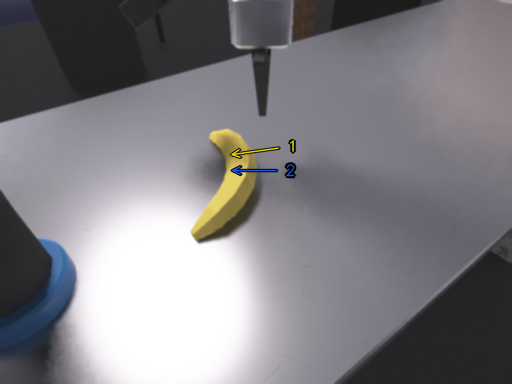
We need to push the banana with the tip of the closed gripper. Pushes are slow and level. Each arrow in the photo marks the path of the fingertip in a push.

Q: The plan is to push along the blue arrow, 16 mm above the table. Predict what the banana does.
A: It slides along with almost no turn.

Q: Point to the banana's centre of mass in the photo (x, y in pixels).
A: (232, 171)
